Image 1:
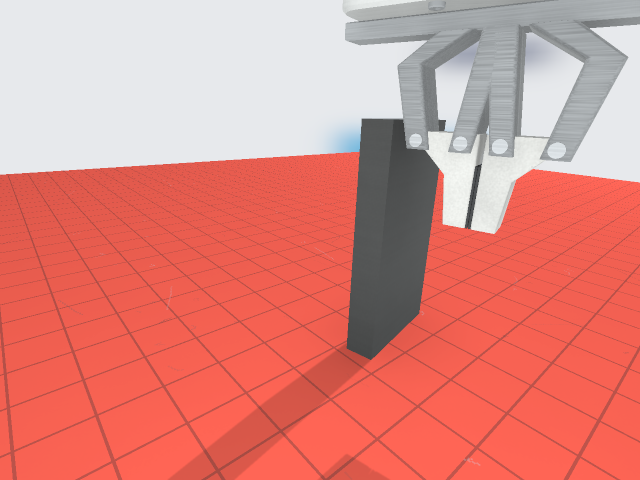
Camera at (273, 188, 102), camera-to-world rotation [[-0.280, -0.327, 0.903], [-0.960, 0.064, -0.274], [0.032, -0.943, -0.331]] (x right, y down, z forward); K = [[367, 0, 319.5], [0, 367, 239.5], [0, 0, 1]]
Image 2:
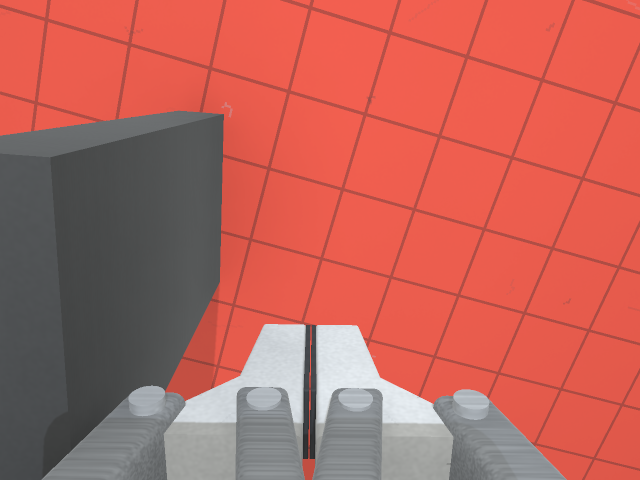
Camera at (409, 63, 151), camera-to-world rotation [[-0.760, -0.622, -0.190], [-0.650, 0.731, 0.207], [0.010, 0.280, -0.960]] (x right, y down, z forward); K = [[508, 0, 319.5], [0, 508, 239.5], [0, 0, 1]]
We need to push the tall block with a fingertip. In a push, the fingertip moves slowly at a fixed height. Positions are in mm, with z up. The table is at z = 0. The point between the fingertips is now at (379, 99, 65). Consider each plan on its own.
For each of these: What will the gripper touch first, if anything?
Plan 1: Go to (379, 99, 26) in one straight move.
The tall block
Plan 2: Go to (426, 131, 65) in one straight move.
The tall block
